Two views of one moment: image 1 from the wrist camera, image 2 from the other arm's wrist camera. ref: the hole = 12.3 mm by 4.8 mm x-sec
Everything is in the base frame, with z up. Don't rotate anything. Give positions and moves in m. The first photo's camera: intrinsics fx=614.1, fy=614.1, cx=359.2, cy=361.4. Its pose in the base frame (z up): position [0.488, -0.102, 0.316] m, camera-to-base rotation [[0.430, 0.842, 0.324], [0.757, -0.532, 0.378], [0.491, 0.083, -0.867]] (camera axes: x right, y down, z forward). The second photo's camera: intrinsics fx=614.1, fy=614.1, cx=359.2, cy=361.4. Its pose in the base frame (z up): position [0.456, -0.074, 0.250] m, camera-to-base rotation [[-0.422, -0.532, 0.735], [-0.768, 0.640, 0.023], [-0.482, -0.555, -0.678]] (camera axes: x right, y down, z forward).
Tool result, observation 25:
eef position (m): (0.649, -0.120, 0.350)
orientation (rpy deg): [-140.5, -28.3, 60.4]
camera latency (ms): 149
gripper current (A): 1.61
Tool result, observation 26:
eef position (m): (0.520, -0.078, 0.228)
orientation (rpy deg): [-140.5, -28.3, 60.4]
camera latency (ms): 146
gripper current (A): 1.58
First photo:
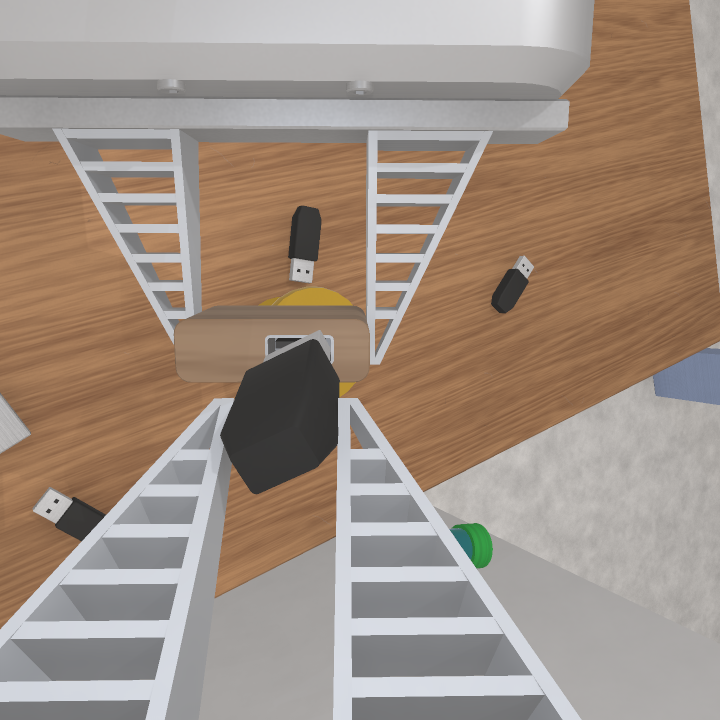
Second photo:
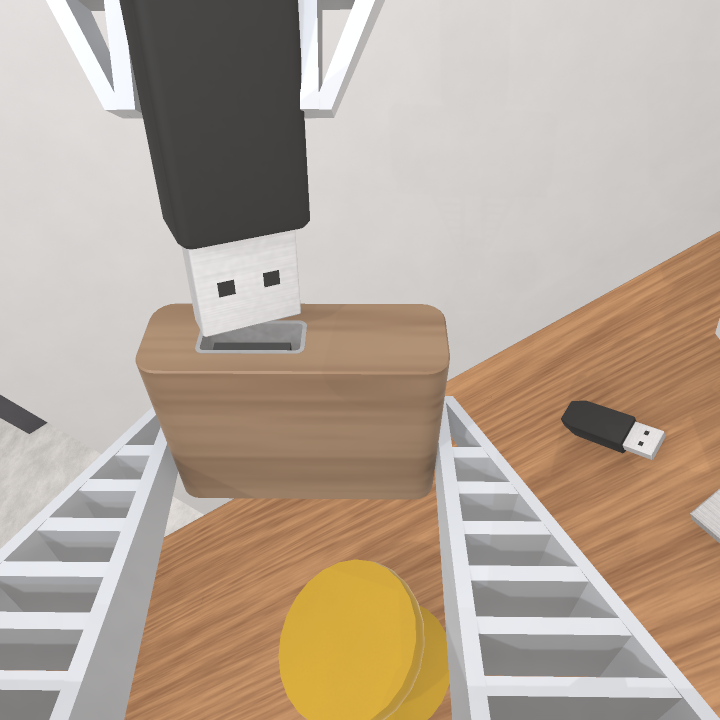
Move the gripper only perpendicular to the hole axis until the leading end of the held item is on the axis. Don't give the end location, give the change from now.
(0.000, 0.000, 0.000)
